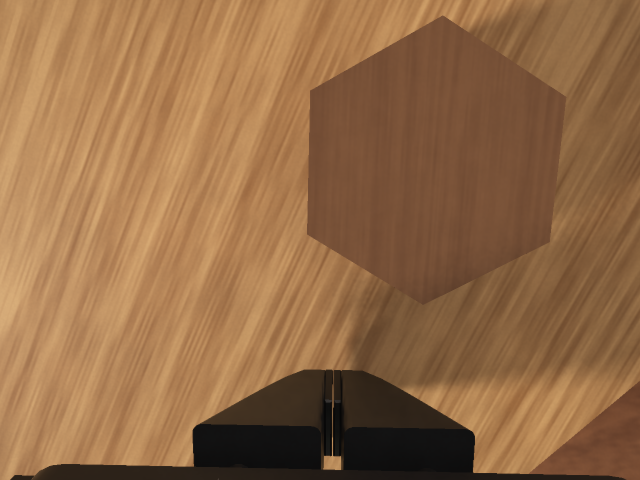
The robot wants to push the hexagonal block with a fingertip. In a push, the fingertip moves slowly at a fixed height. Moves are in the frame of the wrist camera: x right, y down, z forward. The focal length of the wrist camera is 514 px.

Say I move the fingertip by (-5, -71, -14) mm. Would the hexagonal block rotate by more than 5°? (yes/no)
yes

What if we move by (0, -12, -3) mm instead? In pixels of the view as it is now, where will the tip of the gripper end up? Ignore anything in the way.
(333, 354)

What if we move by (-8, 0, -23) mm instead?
(302, 423)

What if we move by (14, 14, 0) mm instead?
(382, 444)
